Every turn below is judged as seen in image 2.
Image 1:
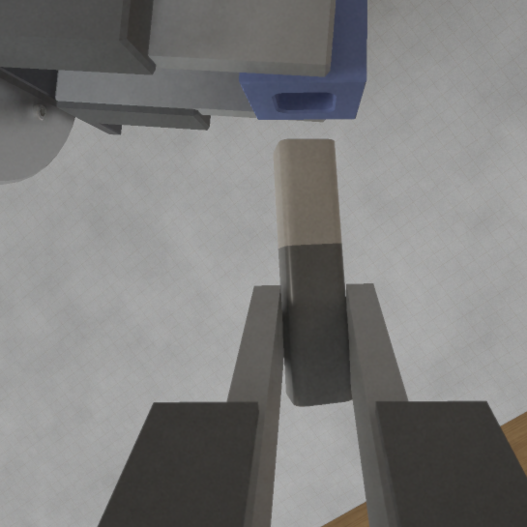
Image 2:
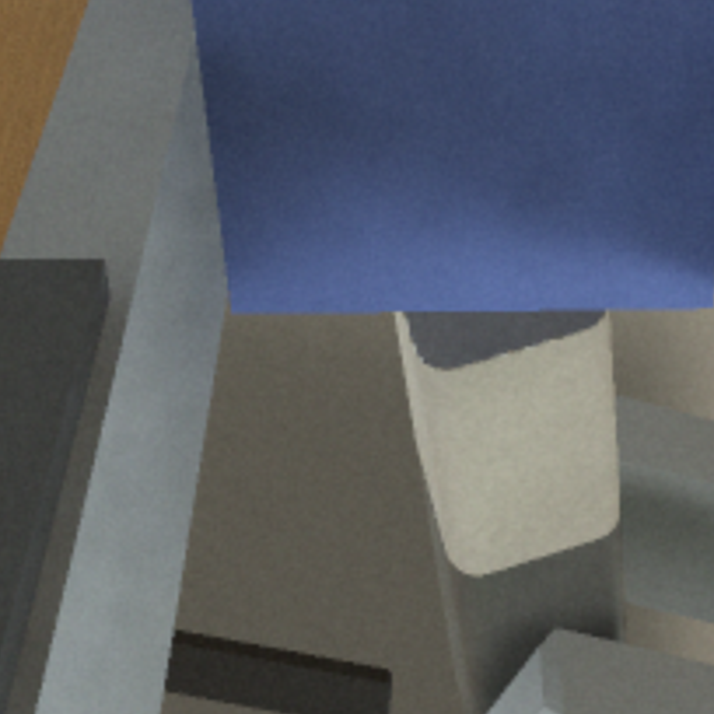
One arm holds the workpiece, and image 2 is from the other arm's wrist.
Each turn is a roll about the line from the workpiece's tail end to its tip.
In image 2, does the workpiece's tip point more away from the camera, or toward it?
Toward
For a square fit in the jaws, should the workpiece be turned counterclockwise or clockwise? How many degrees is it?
Clockwise, 14°
